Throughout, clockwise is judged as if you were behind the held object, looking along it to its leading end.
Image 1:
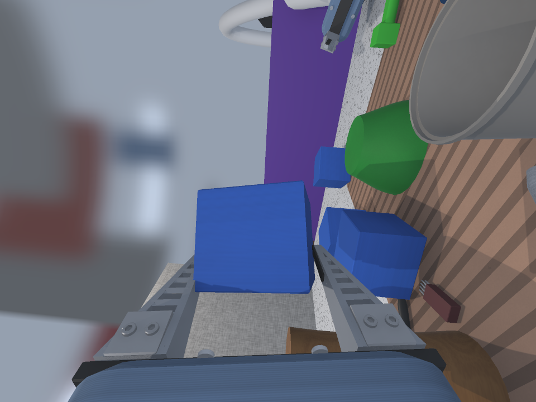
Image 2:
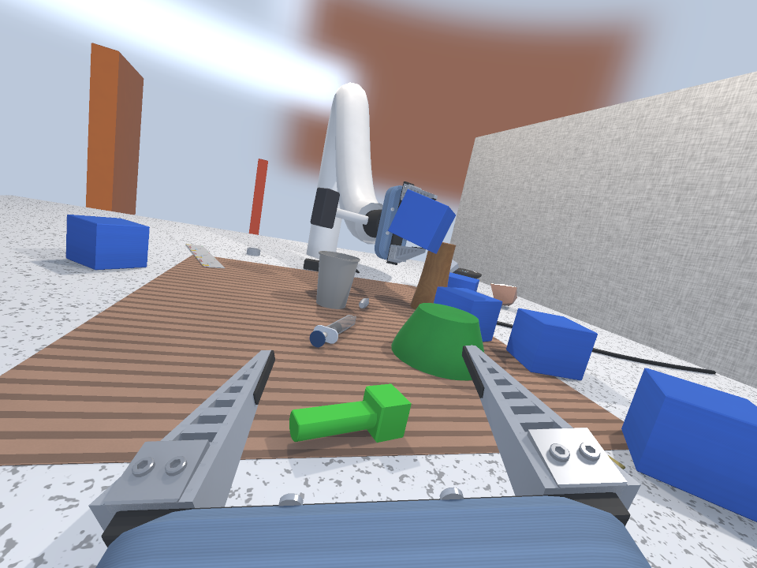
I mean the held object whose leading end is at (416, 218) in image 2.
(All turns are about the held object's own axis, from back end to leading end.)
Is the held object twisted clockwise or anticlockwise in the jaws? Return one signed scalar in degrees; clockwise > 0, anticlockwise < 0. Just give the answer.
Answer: -15
